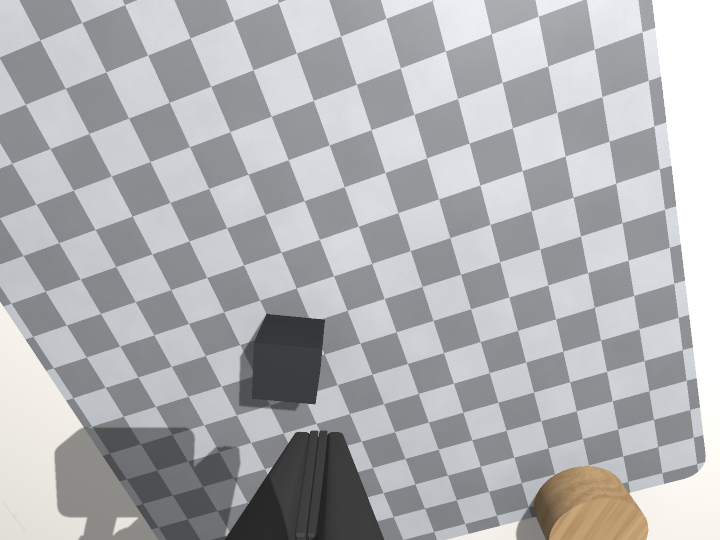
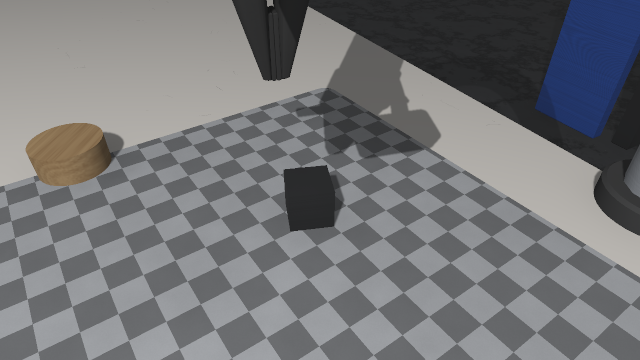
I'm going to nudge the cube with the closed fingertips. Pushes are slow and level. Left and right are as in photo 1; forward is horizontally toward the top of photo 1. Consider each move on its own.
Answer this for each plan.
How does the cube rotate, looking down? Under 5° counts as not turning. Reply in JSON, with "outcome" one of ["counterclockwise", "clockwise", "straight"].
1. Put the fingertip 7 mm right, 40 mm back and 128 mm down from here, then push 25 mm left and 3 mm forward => {"outcome": "counterclockwise"}
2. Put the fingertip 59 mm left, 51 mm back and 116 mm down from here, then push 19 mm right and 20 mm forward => {"outcome": "clockwise"}
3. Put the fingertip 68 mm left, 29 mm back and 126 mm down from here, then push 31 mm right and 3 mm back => {"outcome": "clockwise"}
